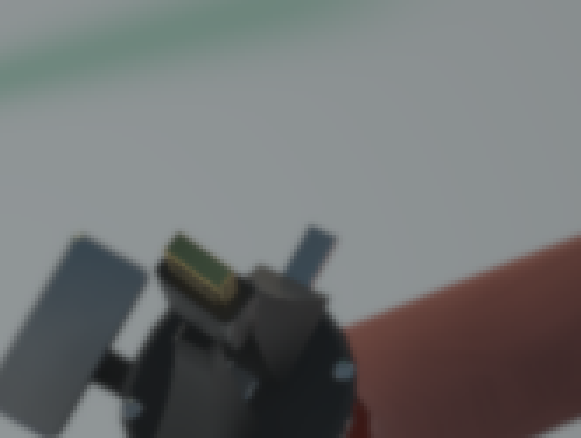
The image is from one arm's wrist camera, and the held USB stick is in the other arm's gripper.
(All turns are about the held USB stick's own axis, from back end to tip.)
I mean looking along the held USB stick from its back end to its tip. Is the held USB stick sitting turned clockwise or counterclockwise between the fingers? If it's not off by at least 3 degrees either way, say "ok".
counterclockwise
